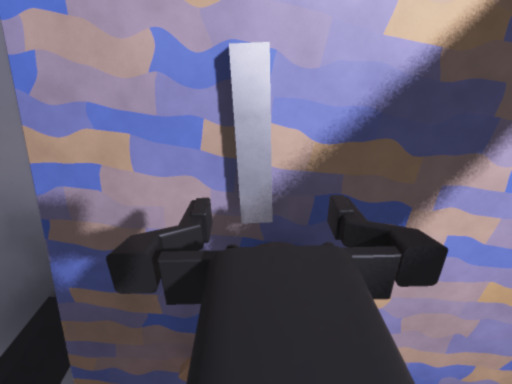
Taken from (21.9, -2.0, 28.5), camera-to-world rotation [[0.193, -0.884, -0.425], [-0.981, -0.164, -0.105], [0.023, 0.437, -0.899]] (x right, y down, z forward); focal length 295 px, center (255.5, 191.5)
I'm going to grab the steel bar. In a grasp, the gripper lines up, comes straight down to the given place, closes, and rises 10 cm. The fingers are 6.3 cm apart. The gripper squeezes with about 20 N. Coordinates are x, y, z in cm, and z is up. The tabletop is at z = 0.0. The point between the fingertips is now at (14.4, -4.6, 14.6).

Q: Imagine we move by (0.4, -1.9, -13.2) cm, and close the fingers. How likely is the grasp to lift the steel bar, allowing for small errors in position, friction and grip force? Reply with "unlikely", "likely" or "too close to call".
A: unlikely

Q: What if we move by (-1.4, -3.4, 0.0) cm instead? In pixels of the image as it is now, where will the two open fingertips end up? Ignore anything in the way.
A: (267, 241) and (376, 238)

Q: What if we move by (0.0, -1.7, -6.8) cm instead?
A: (244, 170) and (328, 168)

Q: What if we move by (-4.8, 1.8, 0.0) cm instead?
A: (172, 275) and (276, 272)

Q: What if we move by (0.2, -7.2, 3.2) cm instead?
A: (359, 266) and (494, 263)

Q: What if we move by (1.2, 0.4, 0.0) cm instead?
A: (206, 190) and (327, 187)

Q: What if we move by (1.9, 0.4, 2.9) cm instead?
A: (200, 205) and (348, 202)

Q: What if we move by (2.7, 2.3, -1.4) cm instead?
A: (177, 147) and (295, 145)
